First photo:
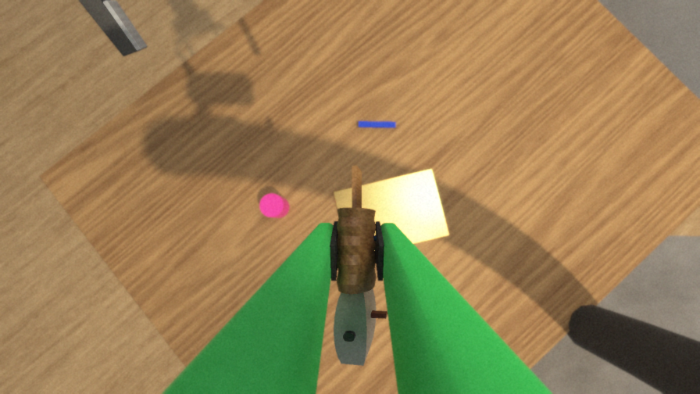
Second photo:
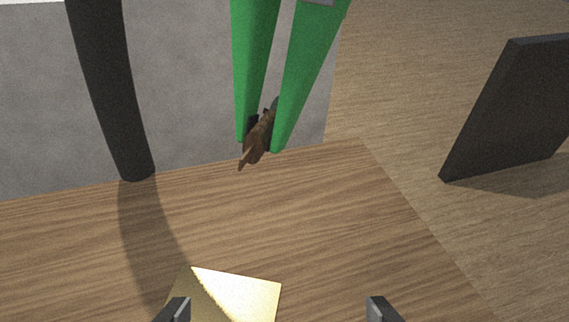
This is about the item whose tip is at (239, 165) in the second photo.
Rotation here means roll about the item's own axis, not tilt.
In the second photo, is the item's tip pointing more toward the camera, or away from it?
toward
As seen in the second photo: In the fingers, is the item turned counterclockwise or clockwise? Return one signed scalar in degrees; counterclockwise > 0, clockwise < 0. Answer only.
-11
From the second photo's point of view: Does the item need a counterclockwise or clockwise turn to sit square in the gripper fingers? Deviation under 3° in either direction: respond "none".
counterclockwise
